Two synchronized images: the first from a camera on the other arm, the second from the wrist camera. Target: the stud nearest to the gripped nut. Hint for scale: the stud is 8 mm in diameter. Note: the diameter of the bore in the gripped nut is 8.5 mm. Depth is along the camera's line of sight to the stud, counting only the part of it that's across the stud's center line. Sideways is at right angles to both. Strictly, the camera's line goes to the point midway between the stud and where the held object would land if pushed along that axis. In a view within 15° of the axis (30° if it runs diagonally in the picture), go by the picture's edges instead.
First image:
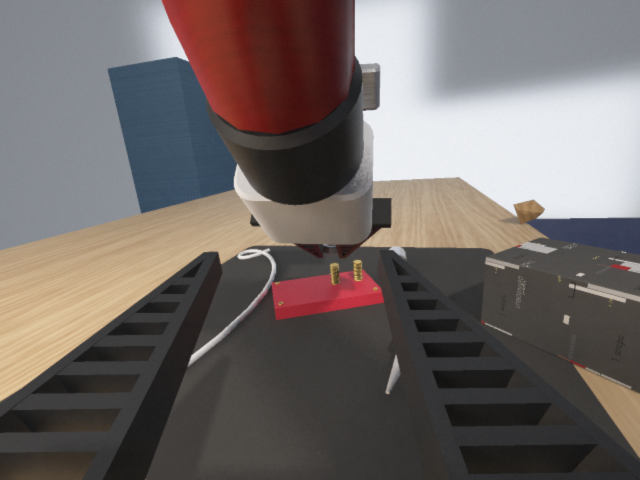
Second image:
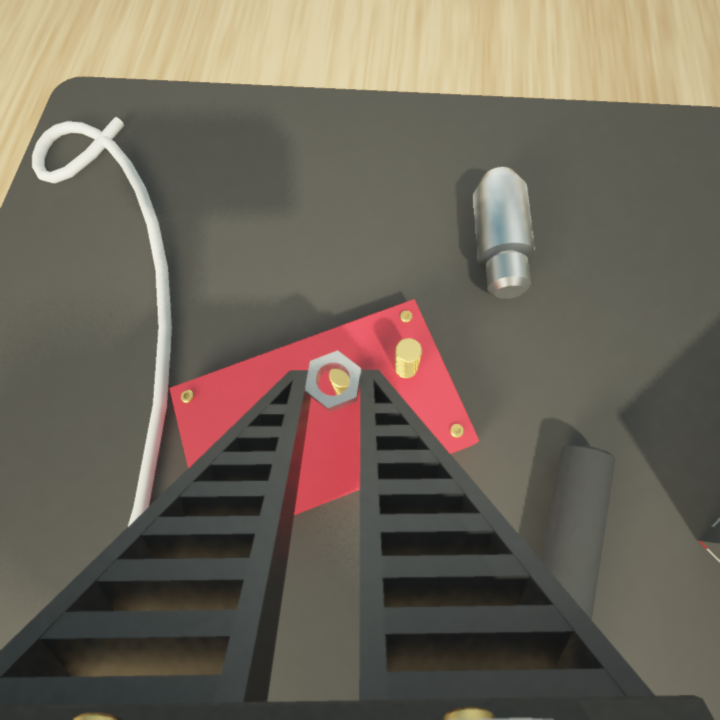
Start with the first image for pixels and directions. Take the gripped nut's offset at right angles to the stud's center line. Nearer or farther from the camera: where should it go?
farther

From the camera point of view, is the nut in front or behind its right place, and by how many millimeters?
In front, 6.8 mm

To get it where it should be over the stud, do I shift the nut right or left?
right

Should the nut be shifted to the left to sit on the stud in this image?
No
